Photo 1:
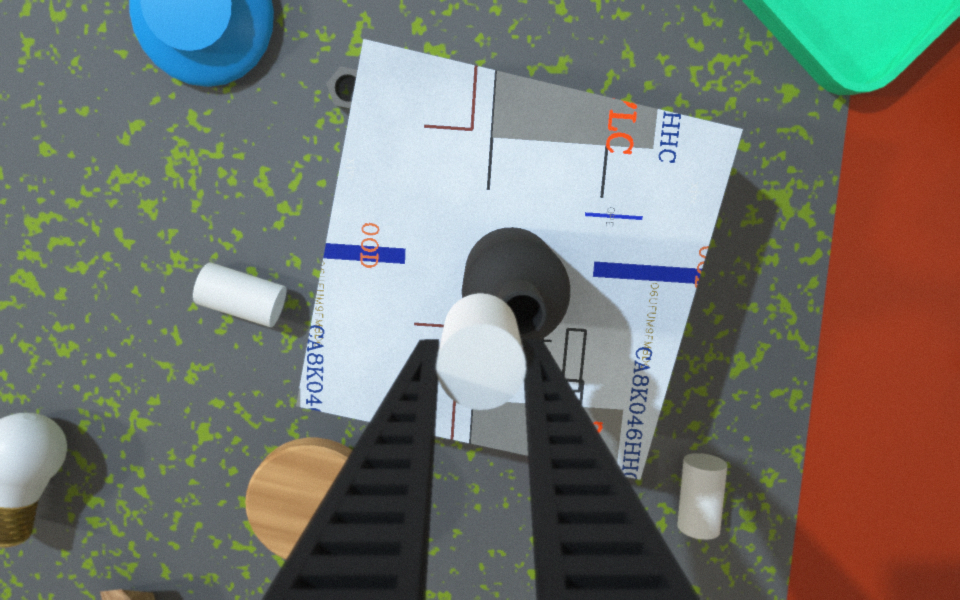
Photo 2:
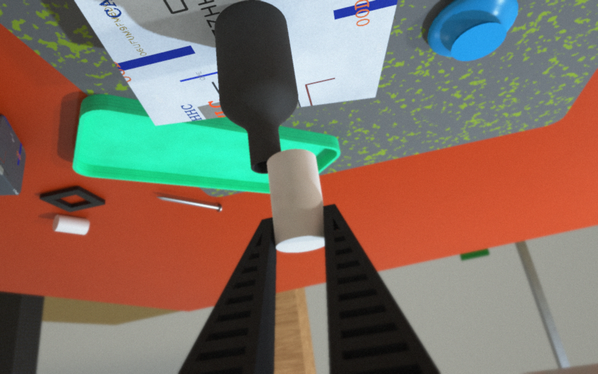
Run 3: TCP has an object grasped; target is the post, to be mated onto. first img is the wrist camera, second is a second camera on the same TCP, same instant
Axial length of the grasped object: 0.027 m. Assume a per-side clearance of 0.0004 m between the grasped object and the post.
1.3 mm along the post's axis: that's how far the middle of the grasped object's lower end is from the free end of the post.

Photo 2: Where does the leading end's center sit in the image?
(291, 160)
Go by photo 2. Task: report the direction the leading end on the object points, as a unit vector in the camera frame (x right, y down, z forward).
[-0.13, -0.90, 0.41]
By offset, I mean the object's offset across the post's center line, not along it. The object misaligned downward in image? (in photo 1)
Yes
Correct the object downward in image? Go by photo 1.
No
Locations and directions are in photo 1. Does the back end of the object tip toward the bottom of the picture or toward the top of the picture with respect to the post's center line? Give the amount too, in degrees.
down, 1°
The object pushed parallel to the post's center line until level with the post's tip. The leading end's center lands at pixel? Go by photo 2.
(290, 157)
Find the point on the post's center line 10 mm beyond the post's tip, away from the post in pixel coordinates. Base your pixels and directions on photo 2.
(270, 195)
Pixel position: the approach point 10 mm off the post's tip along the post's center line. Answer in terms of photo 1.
(525, 325)
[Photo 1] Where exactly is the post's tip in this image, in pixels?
(522, 314)
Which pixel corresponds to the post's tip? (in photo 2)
(267, 167)
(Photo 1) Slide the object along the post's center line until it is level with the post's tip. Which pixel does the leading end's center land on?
(480, 327)
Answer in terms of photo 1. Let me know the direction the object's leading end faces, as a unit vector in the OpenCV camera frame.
[0.00, -0.20, 0.98]
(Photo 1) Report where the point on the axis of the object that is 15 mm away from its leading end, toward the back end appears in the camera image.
(480, 348)
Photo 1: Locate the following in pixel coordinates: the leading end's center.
(480, 328)
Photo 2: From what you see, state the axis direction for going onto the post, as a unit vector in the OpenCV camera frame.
[-0.13, -0.91, 0.40]
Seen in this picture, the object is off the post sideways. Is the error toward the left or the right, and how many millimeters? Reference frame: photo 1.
Toward the left, 8.9 mm
